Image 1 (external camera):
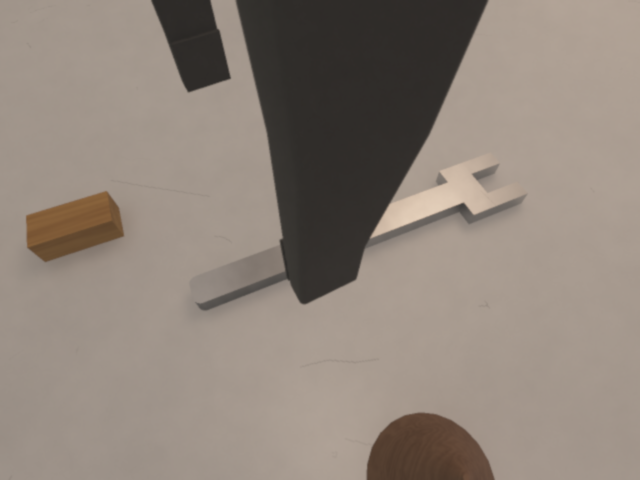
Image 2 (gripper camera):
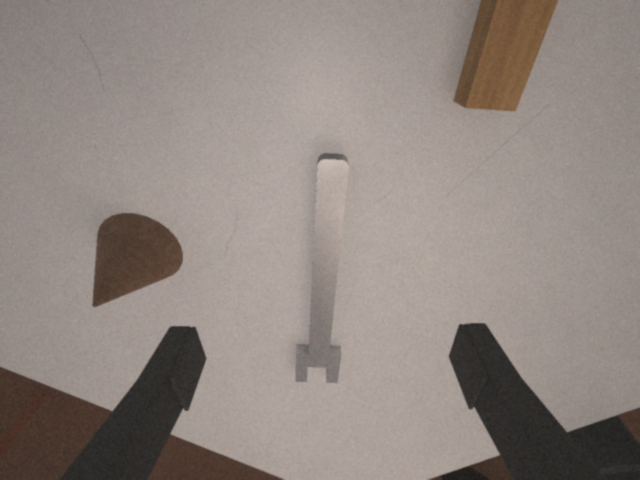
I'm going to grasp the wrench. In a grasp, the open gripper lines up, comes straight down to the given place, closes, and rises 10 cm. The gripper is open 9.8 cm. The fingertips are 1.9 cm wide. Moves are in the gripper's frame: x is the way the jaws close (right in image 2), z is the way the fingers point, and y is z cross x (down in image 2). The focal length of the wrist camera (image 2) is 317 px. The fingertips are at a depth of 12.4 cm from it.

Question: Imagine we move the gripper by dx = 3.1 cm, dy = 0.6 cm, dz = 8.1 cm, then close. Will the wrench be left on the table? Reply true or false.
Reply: false

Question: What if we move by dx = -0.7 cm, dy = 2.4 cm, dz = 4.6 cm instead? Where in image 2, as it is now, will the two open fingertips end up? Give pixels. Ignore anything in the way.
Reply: (224, 301) and (401, 299)

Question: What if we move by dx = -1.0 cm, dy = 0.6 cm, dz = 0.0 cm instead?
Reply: (180, 352) and (424, 350)

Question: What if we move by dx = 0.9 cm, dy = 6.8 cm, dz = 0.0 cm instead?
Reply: (249, 429) and (442, 428)

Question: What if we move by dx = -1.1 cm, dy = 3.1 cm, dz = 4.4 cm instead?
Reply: (219, 314) and (395, 312)

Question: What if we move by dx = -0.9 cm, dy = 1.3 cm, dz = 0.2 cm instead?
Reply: (189, 360) and (424, 358)

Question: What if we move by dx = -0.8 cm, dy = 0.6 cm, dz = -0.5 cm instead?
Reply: (181, 364) and (434, 362)

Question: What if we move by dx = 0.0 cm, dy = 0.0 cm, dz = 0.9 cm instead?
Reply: (207, 325) and (445, 323)

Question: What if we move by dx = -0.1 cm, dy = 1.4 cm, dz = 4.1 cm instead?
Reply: (230, 295) and (417, 293)
